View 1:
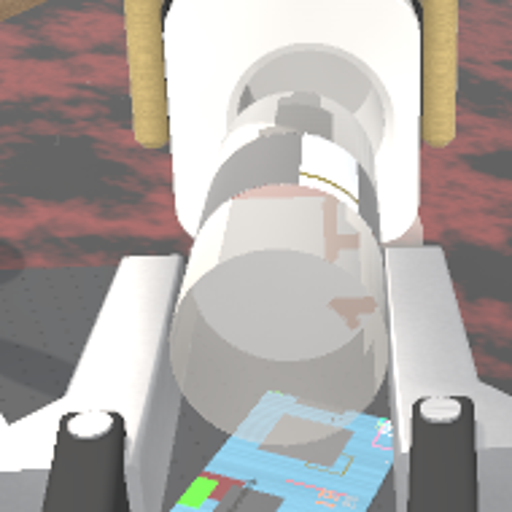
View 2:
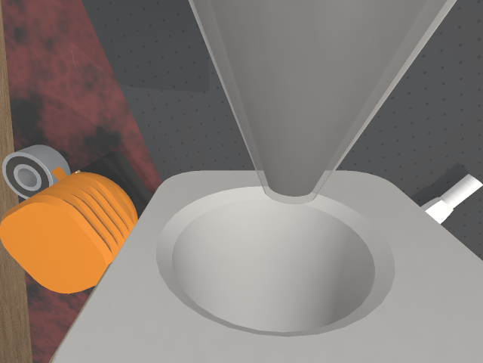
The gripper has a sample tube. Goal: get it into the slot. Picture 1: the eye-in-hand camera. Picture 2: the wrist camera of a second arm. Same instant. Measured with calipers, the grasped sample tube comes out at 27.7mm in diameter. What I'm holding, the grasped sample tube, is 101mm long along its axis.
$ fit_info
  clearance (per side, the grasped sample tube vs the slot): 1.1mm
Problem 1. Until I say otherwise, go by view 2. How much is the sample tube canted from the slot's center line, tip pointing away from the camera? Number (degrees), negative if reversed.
0.8
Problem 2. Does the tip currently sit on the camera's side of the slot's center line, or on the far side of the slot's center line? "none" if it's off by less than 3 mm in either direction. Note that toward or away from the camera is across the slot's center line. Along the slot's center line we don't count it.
none
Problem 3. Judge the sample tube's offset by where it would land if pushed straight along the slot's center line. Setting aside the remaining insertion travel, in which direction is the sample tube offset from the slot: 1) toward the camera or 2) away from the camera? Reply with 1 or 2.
1
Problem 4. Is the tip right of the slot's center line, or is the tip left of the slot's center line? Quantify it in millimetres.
2 mm right
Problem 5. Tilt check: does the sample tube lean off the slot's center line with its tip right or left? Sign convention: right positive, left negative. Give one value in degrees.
-1.7
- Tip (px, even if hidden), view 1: [301, 128]
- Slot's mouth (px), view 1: [311, 125]
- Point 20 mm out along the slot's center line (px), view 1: [312, 157]
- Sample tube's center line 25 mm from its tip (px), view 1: [297, 167]
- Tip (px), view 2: [289, 191]
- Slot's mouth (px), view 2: [271, 234]
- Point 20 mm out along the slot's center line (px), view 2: [278, 99]
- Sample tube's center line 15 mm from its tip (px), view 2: [303, 70]
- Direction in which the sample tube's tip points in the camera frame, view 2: [-0.03, 0.90, 0.43]
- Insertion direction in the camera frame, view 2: [0.00, 0.91, 0.42]
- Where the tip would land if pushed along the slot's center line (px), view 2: [285, 243]
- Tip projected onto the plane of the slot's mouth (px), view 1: [301, 115]
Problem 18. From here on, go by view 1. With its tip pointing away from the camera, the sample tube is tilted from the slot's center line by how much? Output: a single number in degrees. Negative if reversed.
1.0
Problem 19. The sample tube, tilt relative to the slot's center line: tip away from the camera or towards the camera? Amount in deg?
1.0° away
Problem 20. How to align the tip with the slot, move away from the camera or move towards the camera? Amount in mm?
2 mm away
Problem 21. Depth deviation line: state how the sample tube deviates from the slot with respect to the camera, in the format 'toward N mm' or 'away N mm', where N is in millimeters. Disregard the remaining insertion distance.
toward 2 mm
